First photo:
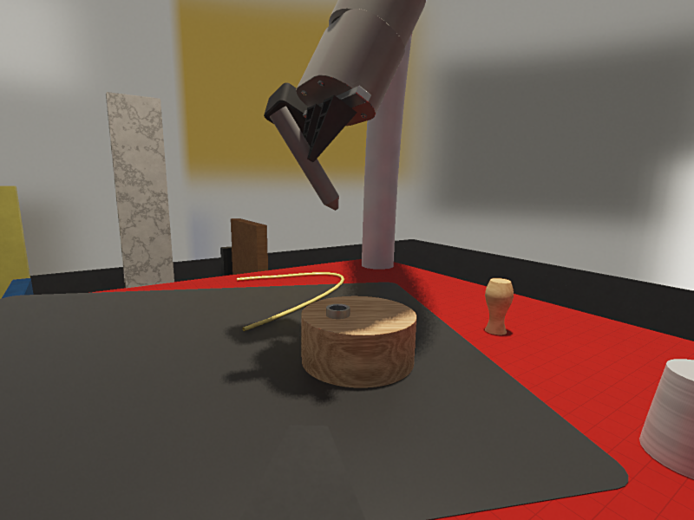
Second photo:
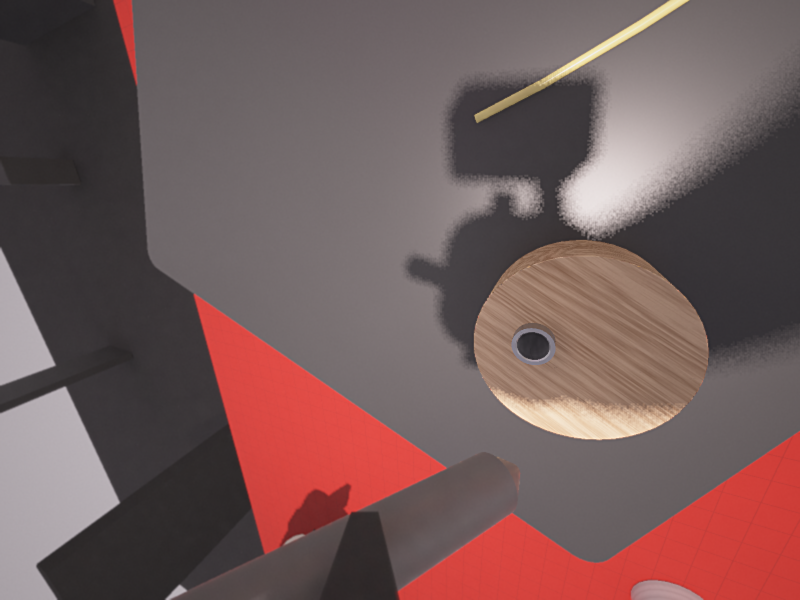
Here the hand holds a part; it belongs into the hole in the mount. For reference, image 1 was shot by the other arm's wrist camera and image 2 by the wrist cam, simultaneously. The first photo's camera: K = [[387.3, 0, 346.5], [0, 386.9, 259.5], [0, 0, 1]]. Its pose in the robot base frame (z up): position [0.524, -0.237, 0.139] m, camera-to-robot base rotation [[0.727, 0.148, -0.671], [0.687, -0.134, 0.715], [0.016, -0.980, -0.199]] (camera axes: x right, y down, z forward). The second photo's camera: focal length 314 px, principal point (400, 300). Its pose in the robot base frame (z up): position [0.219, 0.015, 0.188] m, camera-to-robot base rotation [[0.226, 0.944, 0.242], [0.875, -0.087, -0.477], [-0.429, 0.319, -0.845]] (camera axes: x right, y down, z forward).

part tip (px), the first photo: (336, 209)
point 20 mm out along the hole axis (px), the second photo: (529, 366)
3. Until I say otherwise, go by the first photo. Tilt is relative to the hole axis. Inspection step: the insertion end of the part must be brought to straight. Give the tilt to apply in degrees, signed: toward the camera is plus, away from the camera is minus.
10°
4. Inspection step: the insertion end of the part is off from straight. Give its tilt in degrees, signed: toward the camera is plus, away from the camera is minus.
-10°
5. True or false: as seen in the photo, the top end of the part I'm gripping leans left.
True
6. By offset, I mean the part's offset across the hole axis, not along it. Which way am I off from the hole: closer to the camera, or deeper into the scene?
Deeper into the scene.
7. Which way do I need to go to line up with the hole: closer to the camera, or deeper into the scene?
Closer to the camera.
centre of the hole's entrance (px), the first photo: (338, 307)
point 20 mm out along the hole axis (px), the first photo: (338, 285)
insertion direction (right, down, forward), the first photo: [-0.02, 0.98, 0.20]
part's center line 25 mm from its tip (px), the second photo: (447, 508)
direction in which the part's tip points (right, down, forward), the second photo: [0.83, -0.05, 0.56]
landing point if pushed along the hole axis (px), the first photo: (335, 305)
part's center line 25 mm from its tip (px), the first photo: (321, 183)
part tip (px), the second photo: (514, 470)
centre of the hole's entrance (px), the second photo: (532, 346)
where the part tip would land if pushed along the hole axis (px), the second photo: (534, 339)
